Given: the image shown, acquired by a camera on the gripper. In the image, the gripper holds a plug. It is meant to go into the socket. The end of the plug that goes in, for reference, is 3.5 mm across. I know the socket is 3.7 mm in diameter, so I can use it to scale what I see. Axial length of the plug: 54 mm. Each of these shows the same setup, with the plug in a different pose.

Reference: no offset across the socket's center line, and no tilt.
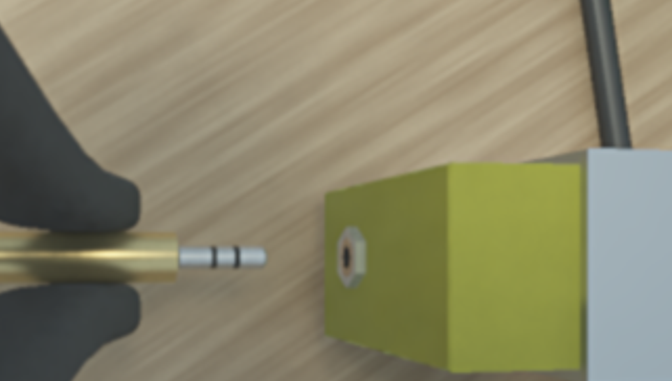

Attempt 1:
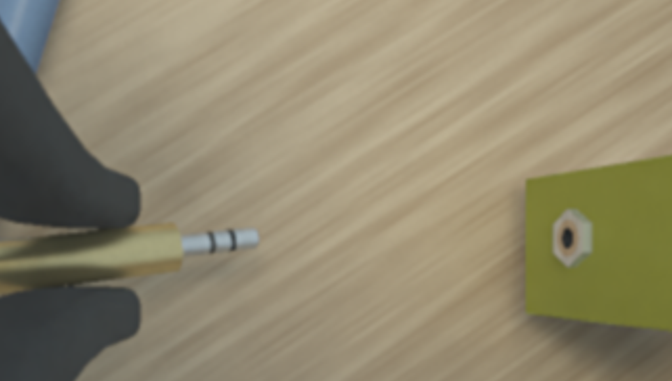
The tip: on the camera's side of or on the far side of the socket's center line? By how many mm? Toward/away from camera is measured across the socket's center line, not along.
Far side, 2.7 mm
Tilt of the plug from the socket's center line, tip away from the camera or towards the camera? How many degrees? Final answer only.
Away, 12 degrees
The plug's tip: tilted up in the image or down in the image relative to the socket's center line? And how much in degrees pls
Up, 6 degrees

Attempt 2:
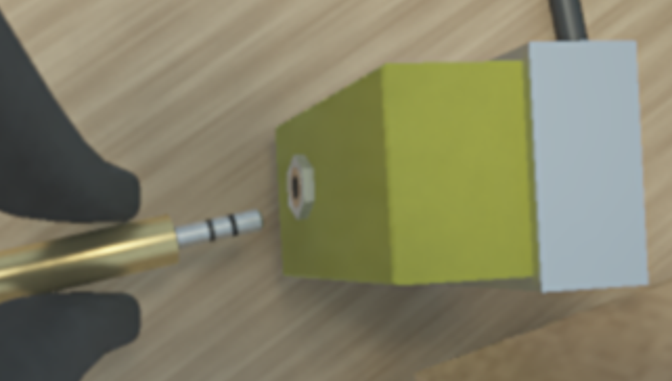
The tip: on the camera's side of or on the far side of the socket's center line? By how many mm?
Far side, 3.7 mm
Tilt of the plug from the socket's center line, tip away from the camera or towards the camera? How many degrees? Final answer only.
Away, 1 degree
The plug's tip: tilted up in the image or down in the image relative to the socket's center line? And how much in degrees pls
Up, 10 degrees

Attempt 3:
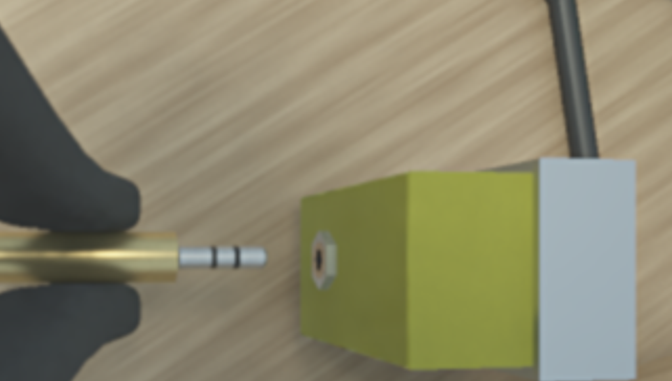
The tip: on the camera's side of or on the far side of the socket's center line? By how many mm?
Camera's side, 6.7 mm
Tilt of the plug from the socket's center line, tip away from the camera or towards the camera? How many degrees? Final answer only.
0 degrees
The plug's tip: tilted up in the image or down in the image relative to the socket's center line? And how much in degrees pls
0 degrees

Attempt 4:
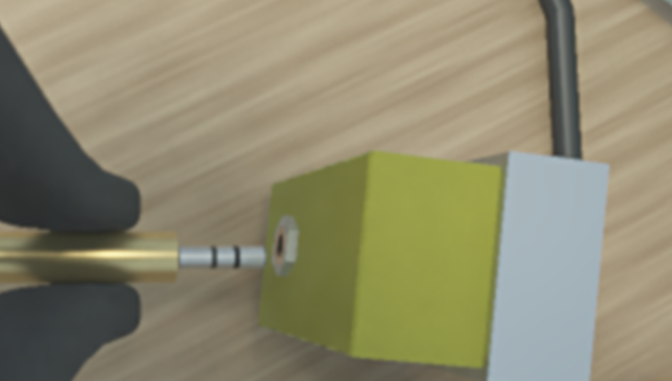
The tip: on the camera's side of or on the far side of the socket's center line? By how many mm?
Camera's side, 3.3 mm
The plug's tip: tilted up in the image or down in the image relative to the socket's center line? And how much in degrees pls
Up, 6 degrees

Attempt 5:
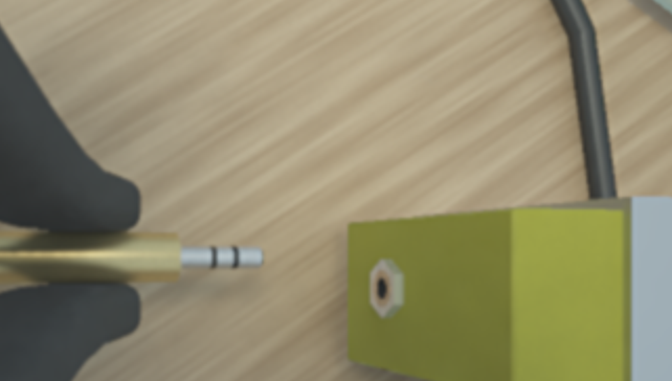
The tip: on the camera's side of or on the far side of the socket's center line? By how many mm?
Camera's side, 0.5 mm
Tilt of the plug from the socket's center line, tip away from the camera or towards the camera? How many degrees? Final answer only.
0 degrees
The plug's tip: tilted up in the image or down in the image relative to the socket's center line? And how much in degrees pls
0 degrees

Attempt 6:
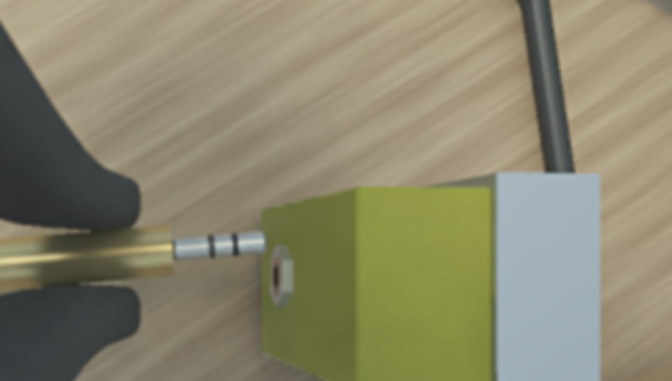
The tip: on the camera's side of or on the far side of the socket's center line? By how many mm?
Camera's side, 5.7 mm
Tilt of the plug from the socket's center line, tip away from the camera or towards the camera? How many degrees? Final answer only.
Towards, 8 degrees
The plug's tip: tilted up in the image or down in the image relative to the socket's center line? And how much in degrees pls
Up, 5 degrees

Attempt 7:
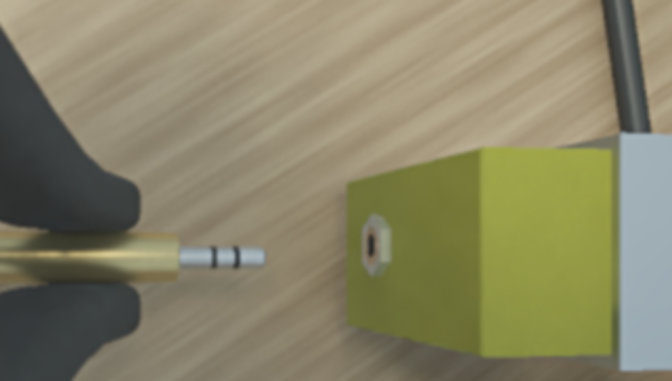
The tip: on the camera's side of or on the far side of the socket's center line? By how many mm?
Far side, 1.8 mm
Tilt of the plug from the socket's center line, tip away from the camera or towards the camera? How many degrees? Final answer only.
Away, 2 degrees
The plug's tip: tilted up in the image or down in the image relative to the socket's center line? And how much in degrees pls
0 degrees
